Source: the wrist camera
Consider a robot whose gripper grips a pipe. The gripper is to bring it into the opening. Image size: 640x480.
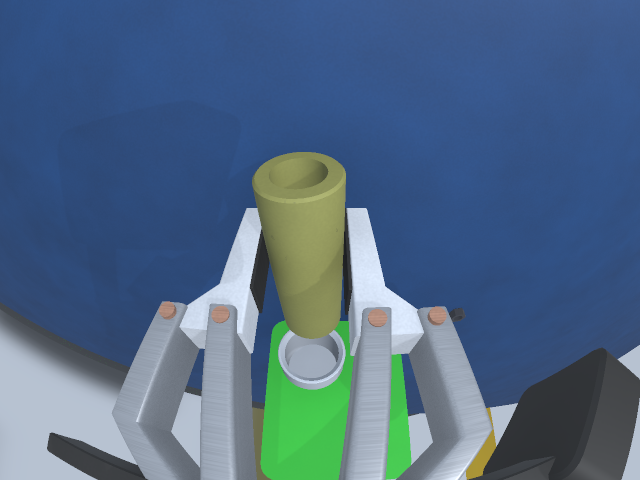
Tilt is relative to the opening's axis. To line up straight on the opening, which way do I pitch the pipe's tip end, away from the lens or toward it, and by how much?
Away from the lens, 2°

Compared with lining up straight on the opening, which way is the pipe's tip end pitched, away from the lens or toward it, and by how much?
Toward the lens, 2°

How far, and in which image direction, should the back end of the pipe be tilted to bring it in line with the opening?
2° to the right

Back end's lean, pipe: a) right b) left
b

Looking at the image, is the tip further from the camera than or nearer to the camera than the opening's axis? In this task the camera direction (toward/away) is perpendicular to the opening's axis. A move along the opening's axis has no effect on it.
further

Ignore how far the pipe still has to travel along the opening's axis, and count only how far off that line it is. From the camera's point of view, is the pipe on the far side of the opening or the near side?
The far side

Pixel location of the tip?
[312, 313]

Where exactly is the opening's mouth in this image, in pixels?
[311, 351]

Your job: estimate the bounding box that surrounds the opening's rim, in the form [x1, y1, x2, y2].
[284, 327, 338, 376]

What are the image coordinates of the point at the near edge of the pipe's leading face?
[314, 338]

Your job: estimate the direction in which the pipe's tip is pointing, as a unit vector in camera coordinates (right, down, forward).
[0.03, 0.71, 0.71]

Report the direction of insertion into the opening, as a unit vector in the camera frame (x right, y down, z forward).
[0.00, 0.69, 0.73]

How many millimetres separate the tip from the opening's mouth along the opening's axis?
24.9 mm

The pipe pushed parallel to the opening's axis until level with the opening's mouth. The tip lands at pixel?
[313, 336]
